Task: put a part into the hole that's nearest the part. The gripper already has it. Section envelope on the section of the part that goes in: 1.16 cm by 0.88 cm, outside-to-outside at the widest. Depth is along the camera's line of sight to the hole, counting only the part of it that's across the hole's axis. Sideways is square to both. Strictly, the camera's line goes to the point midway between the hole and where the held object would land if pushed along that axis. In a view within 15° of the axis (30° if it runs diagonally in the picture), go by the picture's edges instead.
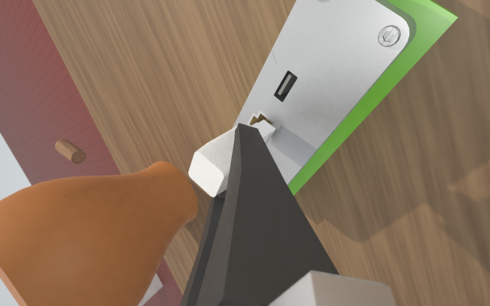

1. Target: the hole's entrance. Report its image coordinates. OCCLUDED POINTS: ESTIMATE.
(260, 127)
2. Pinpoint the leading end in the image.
(264, 133)
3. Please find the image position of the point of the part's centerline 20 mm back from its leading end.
(237, 152)
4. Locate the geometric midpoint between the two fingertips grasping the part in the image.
(237, 147)
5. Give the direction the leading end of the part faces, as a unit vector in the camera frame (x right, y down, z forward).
[0.57, -0.40, 0.72]
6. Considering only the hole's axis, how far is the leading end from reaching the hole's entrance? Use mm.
4 mm
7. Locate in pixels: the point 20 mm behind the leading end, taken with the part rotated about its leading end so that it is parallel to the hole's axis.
(237, 151)
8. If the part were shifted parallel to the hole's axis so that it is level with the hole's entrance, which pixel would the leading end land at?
(269, 130)
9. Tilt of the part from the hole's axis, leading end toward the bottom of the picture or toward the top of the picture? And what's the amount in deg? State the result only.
0°
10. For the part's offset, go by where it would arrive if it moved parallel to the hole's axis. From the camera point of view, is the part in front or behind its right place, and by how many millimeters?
In front, 3 mm
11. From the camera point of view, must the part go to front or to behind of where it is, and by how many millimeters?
To behind, 3 mm
